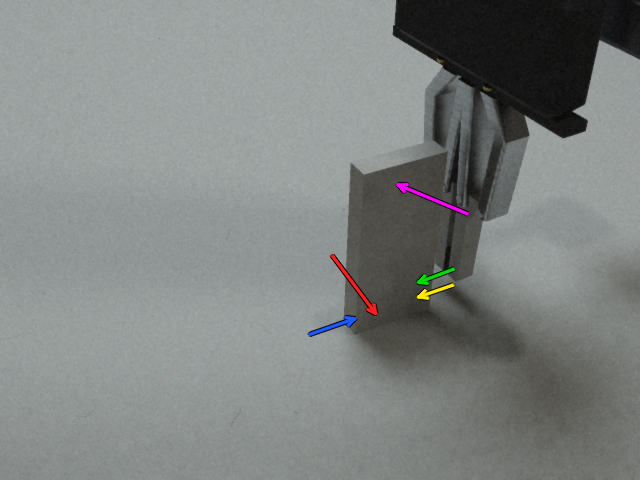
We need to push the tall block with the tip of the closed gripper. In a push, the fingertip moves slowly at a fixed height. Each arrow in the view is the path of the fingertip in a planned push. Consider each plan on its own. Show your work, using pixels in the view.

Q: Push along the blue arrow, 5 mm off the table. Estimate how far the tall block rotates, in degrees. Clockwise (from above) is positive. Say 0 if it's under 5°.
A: Center of mass: (392, 241)
Path: (309, 334) to (354, 318)
The line of the push goes through the center of mass.
That leaves almost no lever to turn it.
Answer: 0

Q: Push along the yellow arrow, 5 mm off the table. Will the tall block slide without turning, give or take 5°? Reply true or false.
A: Center of mass: (392, 241)
Path: (452, 285) to (418, 296)
The line of the push goes through the center of mass.
That leaves almost no lever to turn it.
Answer: true
